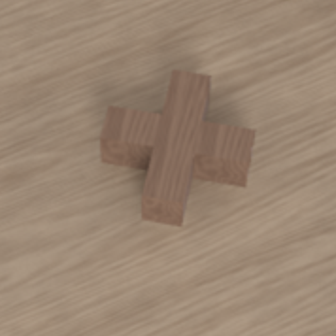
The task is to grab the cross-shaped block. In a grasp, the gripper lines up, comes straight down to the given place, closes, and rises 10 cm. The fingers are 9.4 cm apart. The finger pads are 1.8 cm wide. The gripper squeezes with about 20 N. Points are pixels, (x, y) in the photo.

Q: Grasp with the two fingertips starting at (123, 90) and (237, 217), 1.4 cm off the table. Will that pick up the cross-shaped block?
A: Yes.
